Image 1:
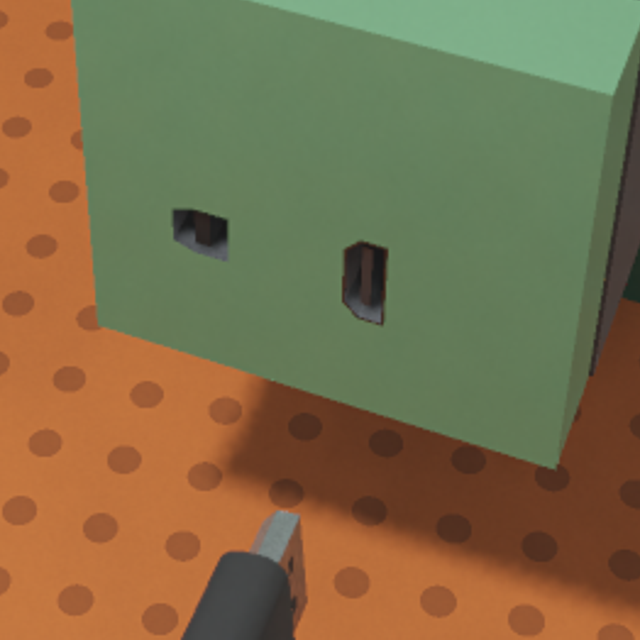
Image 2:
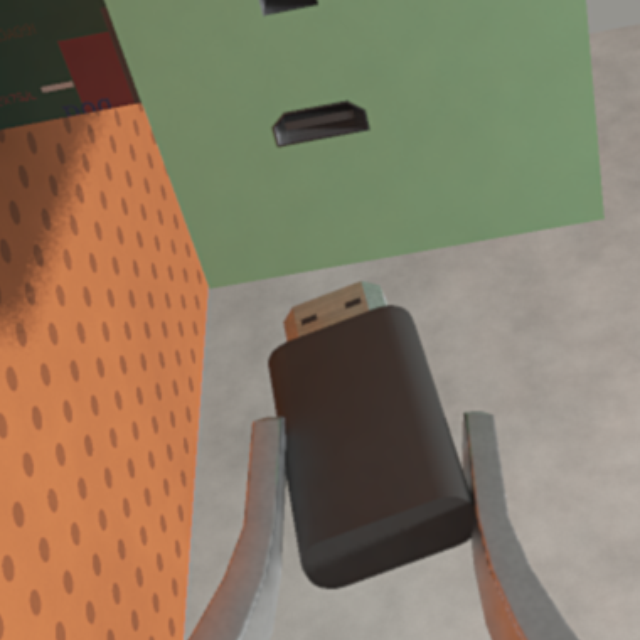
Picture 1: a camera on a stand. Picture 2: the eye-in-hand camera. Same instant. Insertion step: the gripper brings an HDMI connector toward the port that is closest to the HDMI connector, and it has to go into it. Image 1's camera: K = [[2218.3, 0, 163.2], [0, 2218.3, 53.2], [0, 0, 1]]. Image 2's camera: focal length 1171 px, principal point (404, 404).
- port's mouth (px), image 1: (364, 281)
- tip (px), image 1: (285, 553)
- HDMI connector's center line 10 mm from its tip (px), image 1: (256, 618)
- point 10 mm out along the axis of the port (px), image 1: (337, 339)
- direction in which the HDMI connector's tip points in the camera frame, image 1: [0.36, -0.54, 0.76]
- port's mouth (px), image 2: (319, 122)
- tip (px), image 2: (332, 304)
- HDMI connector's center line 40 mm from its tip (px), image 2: (384, 518)
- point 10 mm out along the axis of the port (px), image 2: (318, 153)
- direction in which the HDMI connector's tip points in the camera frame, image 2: [-0.19, -0.65, 0.74]
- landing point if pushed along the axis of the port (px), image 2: (334, 150)
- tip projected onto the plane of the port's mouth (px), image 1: (404, 287)
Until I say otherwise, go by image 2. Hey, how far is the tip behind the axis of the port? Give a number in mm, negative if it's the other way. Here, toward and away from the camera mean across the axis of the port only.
5
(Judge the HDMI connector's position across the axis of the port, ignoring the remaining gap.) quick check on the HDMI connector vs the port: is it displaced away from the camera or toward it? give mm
away from the camera, 5 mm
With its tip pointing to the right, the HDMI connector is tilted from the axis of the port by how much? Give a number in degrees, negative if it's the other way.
-9
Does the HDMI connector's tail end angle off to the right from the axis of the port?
yes
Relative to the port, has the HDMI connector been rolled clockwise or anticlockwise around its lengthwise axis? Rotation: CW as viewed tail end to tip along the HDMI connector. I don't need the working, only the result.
anticlockwise
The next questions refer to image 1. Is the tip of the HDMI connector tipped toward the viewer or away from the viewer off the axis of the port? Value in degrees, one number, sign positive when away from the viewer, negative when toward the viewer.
9
